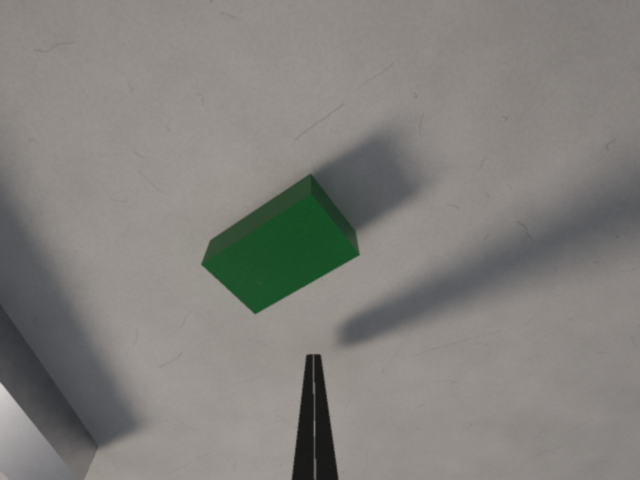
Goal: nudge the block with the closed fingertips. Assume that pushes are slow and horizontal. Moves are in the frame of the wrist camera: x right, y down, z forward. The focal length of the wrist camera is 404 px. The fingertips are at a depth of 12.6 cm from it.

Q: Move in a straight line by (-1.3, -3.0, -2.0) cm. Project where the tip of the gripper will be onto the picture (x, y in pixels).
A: (263, 273)

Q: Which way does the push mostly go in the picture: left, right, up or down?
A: up

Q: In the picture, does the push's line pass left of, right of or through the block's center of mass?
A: Left of it

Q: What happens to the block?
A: It slides, and turns clockwise by about 30° (seen from above).

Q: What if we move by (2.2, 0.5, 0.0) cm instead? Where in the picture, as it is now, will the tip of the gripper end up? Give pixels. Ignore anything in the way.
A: (385, 380)
